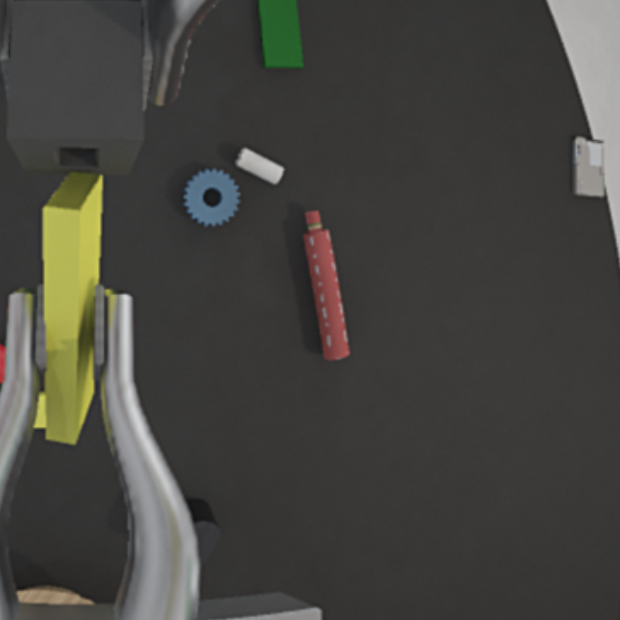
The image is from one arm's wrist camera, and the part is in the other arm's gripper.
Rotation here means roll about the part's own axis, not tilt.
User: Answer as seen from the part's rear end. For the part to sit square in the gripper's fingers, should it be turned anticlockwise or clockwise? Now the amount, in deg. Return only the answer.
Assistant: Clockwise, 12.6 degrees
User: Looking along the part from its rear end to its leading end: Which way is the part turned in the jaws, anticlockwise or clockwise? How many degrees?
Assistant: Anticlockwise, 12.6 degrees
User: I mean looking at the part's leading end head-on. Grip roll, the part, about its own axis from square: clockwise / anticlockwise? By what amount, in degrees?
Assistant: Clockwise, 12.6 degrees
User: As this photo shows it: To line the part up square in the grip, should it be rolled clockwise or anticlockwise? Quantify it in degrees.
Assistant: Anticlockwise, 12.6 degrees
